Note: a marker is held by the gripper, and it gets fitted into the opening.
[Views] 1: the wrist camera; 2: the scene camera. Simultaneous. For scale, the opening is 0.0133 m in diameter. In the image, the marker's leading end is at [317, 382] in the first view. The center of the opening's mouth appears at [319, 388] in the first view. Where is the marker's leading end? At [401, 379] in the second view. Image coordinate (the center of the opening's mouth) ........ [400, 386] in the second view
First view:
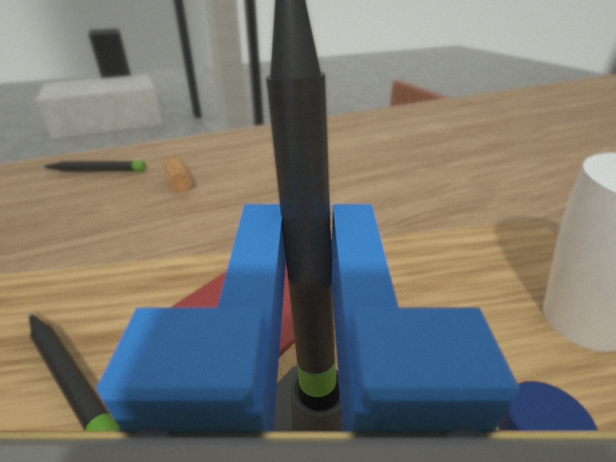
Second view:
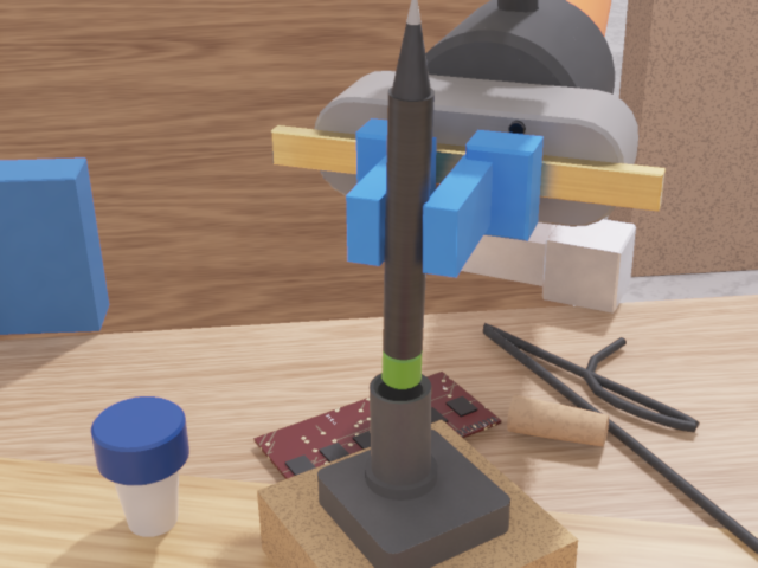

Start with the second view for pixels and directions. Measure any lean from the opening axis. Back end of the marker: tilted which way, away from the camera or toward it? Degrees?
Toward the camera, 5°
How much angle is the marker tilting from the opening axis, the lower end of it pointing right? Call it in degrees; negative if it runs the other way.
-2
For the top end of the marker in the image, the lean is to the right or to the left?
right
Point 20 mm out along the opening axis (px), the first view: [320, 347]
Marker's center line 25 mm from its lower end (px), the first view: [313, 323]
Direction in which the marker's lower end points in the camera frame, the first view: [0.06, 0.86, 0.50]
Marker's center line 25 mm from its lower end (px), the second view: [403, 308]
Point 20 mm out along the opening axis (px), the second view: [399, 326]
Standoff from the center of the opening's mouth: 2.7 mm
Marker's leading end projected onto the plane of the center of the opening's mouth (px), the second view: [401, 386]
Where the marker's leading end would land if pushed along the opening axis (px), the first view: [317, 387]
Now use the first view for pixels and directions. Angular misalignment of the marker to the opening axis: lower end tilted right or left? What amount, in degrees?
Right, 4°
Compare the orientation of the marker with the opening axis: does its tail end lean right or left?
Left
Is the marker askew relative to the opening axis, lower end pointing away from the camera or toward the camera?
Toward
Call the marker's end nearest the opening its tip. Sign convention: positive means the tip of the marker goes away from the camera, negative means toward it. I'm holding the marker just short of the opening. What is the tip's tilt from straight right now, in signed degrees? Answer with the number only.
-4
